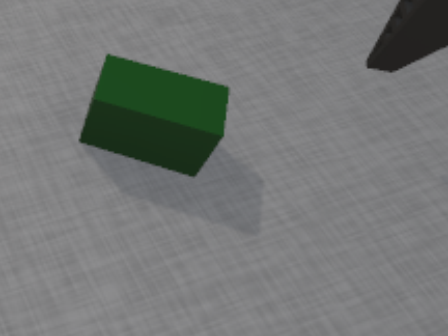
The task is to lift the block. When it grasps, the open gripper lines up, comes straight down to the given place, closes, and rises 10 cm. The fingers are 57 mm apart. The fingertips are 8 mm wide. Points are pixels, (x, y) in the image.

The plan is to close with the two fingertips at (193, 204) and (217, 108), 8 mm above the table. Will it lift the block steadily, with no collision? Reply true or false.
true
